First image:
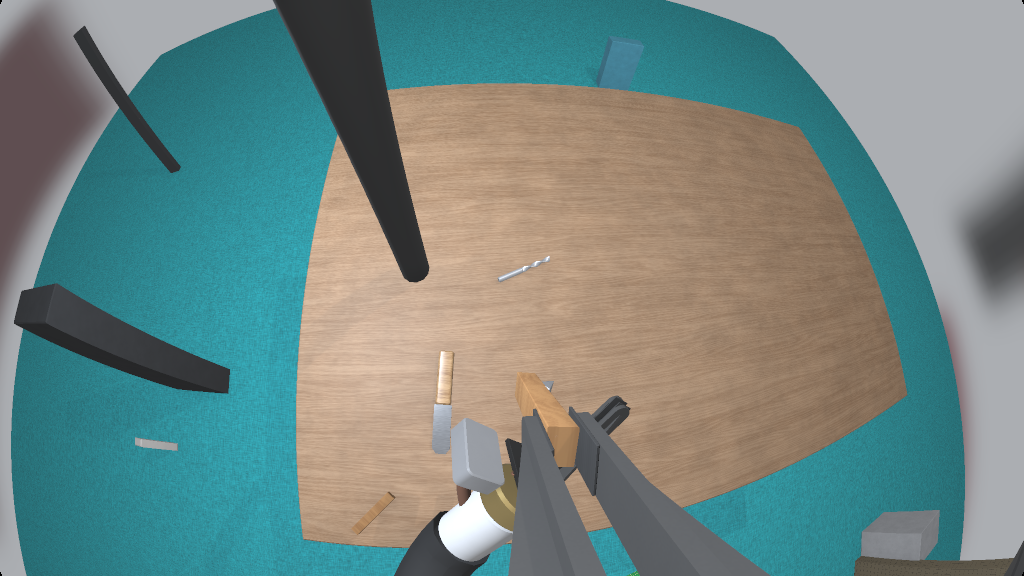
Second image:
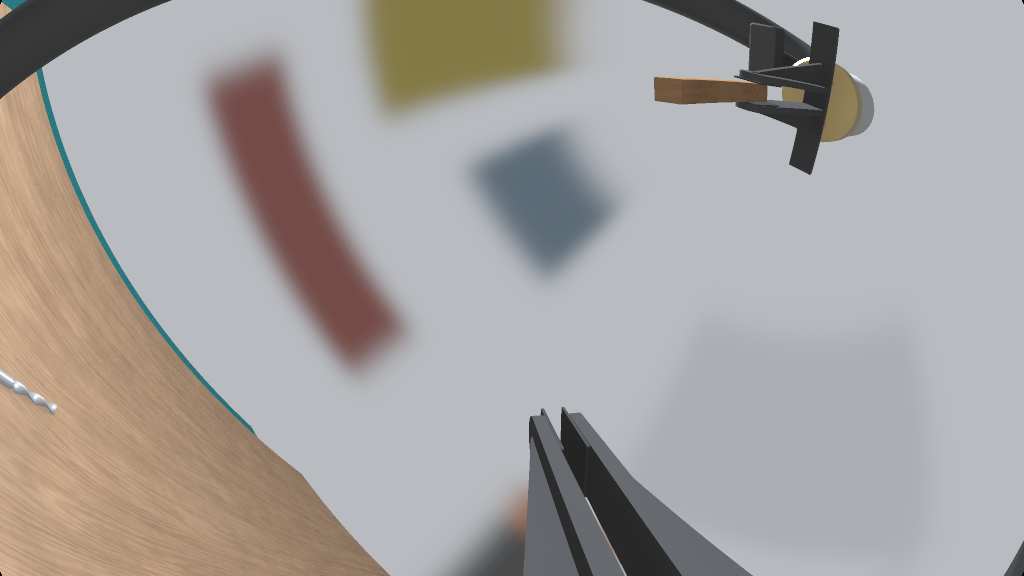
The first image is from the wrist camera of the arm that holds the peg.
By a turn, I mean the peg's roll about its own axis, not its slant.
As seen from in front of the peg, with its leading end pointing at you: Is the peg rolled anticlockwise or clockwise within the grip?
anticlockwise

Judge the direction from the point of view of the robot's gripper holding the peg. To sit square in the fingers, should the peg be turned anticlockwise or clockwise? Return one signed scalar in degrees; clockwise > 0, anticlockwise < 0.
-7

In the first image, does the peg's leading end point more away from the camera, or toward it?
away

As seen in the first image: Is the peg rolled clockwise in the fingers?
yes
